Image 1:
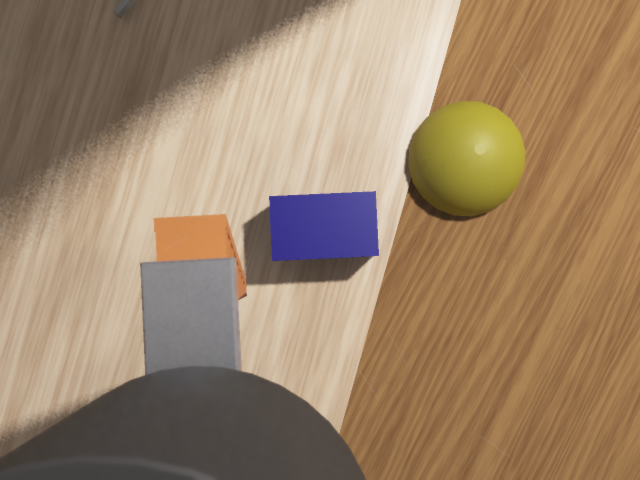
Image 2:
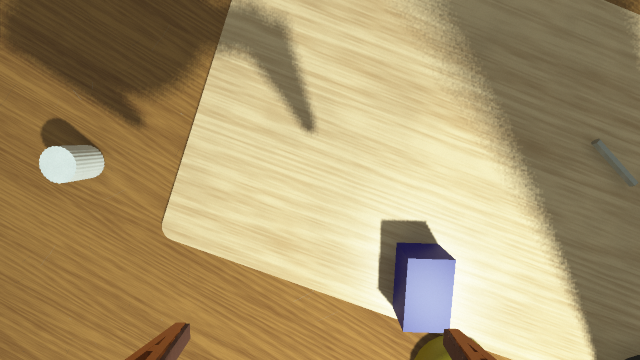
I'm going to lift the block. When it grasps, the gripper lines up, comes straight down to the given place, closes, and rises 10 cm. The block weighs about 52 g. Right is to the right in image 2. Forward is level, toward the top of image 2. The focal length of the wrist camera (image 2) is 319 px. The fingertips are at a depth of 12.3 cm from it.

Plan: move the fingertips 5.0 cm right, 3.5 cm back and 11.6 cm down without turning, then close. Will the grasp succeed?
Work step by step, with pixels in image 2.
Open fingertips: (320, 282) and (448, 284)
Their height above the table: 1.0 cm
Way in: clear.
The fingers overlap it by 2.3 cm from their tips.
Width at the pads: 3.2 cm
Once gripped, the pads press on it head-on.
Weight: about 52 g
Center of mass: (421, 285), 0.2 cm horizontally from the middle of where it's gripped
The pads can hold that.
Answer: Yes.

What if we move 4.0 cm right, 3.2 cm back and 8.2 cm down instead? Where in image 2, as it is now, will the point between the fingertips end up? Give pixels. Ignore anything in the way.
(380, 303)
